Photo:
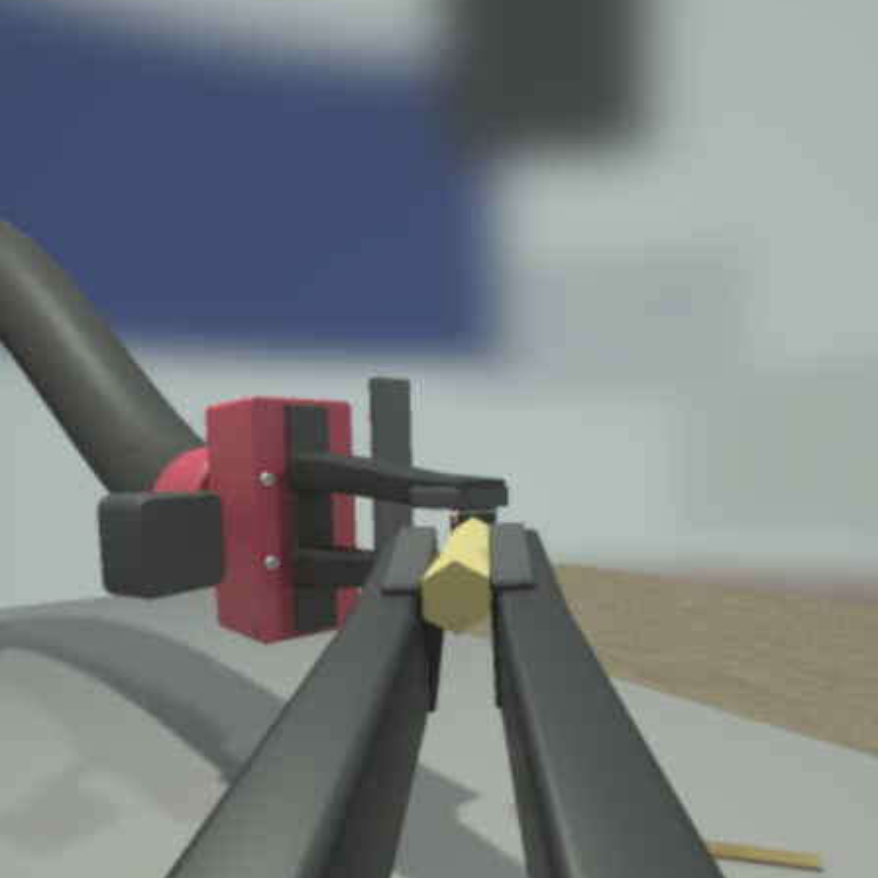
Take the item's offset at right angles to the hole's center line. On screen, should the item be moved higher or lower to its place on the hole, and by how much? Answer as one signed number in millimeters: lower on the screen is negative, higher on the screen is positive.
-1.0 mm

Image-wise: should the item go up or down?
Down

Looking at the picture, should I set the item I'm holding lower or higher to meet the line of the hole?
lower
